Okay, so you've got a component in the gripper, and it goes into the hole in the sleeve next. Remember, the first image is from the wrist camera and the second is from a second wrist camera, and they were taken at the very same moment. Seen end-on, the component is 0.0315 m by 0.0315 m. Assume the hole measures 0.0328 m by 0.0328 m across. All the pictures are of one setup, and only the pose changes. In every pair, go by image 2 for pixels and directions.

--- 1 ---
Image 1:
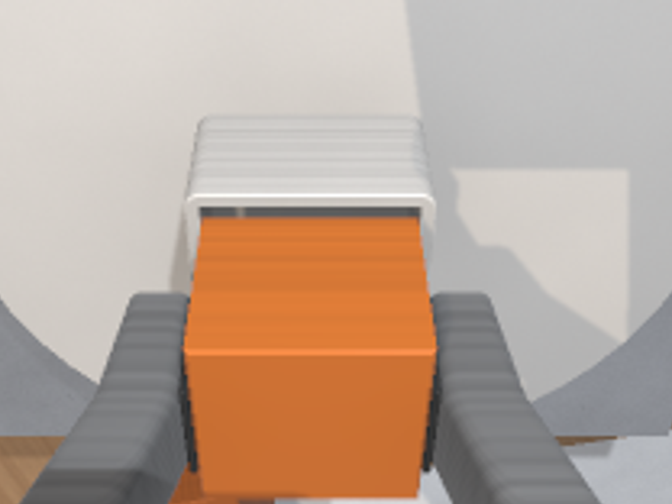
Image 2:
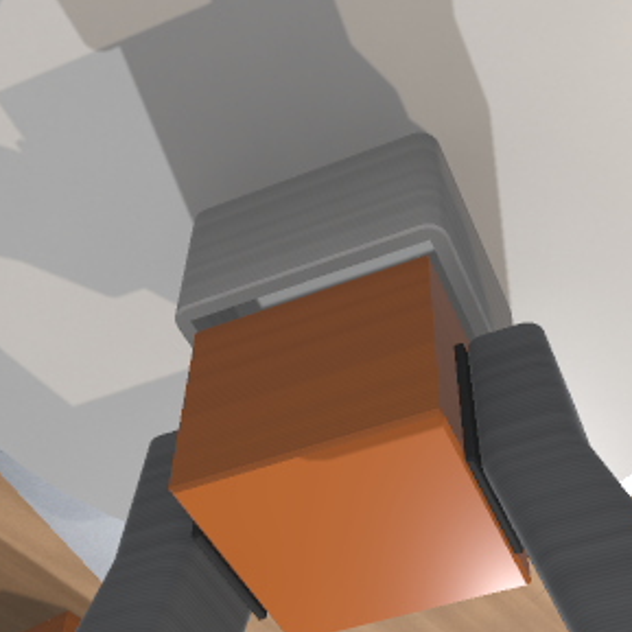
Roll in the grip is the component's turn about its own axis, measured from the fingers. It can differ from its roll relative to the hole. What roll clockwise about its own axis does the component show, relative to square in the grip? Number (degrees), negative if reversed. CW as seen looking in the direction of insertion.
0

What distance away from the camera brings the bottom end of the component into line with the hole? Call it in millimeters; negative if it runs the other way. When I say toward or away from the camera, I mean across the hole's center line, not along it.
0

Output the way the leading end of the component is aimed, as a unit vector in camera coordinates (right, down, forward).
[0.00, -0.65, 0.76]

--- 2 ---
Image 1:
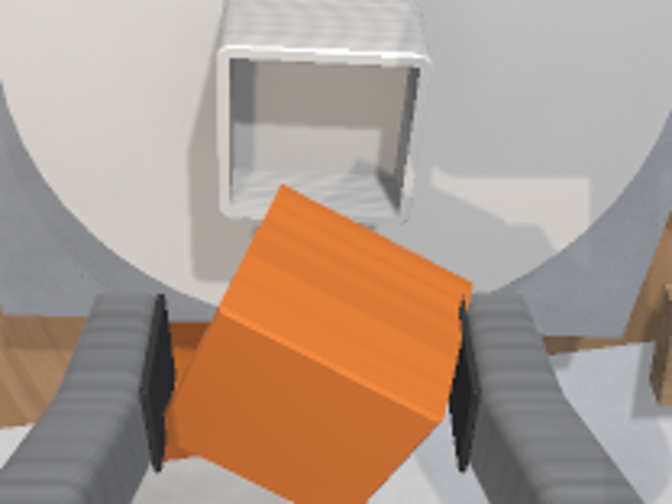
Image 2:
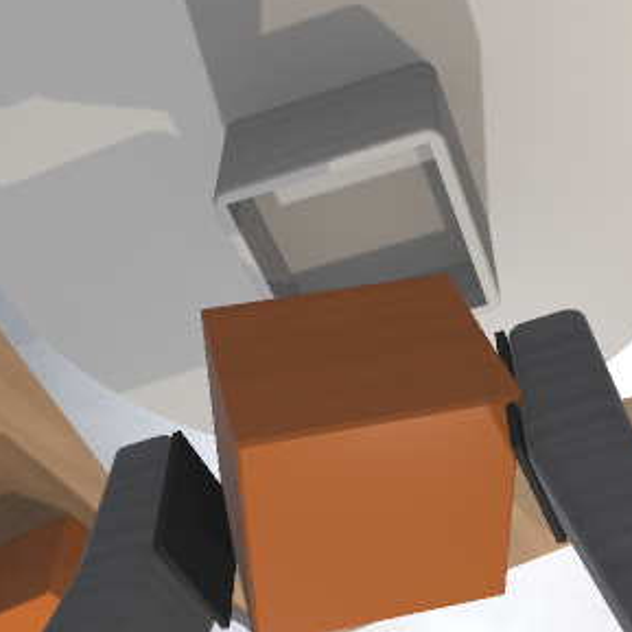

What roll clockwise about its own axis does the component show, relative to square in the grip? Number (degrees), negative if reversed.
+23

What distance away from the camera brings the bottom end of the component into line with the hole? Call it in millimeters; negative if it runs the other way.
+4

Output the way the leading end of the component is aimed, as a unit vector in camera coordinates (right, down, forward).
[-0.25, -0.54, 0.81]

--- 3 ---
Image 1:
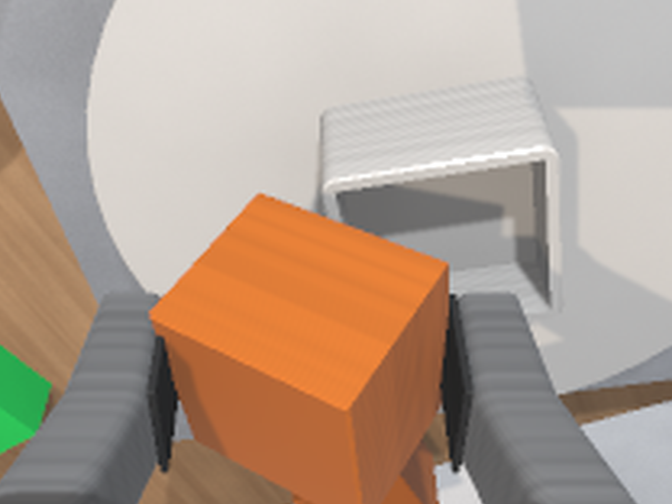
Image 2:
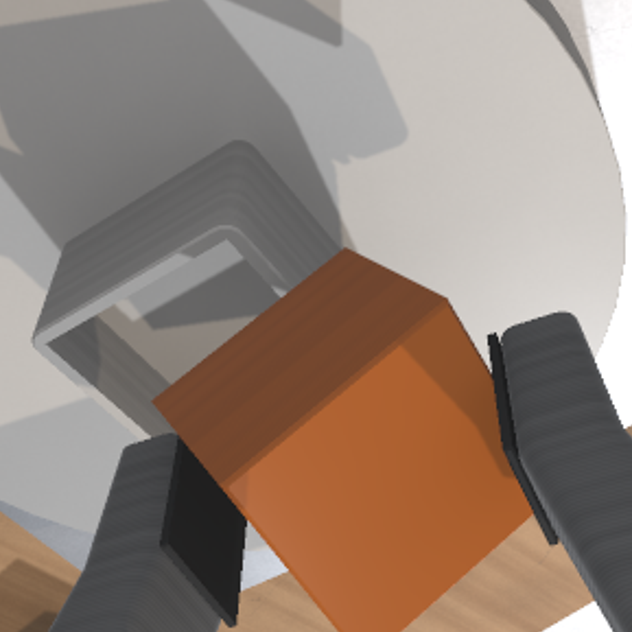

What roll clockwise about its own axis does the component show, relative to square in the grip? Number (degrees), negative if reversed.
-7

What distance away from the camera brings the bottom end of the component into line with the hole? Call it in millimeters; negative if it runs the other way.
+6

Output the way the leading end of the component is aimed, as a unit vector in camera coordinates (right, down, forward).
[-0.43, -0.28, 0.86]

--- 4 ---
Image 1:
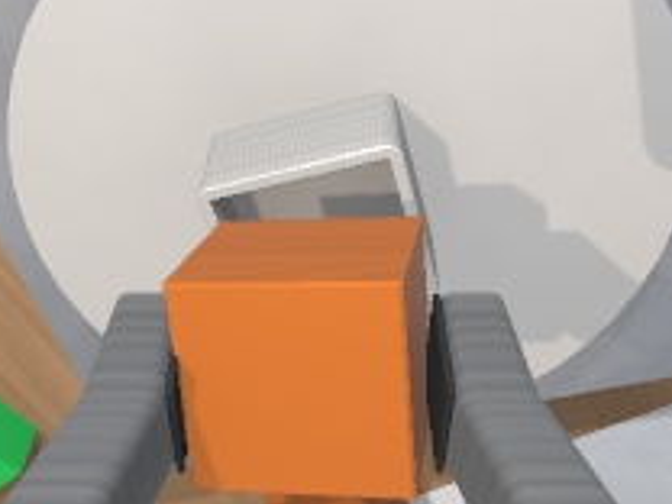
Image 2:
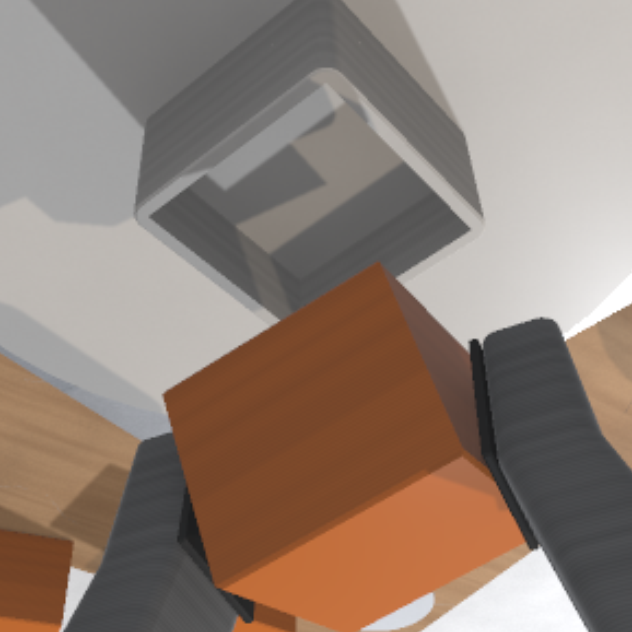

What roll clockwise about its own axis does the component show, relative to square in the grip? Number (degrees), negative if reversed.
-5

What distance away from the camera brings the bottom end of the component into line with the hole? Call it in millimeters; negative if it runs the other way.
-6

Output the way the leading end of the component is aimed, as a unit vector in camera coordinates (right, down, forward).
[-0.32, -0.77, 0.55]

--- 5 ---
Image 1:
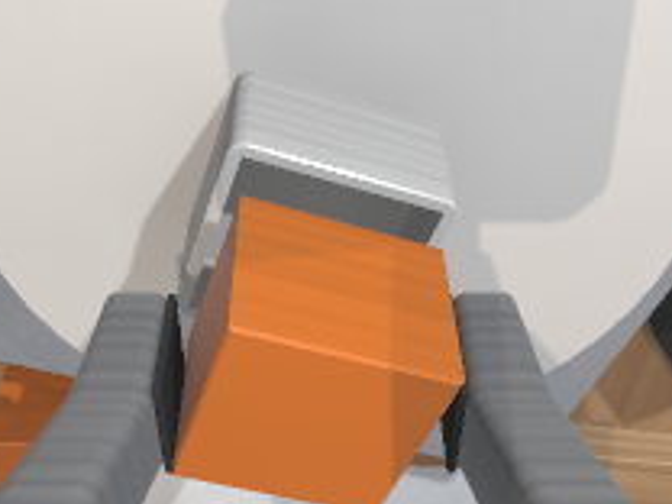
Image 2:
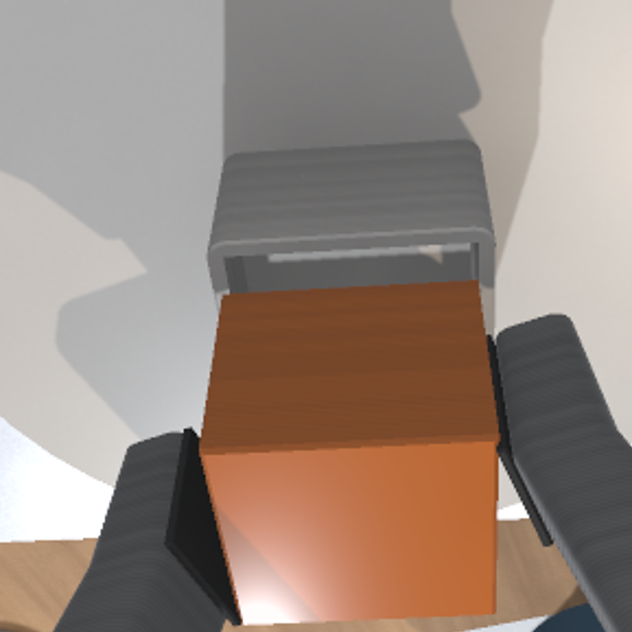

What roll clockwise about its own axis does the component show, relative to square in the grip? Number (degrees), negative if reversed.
+19

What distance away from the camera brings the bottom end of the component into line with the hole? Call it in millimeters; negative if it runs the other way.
+1

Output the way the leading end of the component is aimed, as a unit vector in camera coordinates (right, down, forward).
[0.00, -0.65, 0.76]
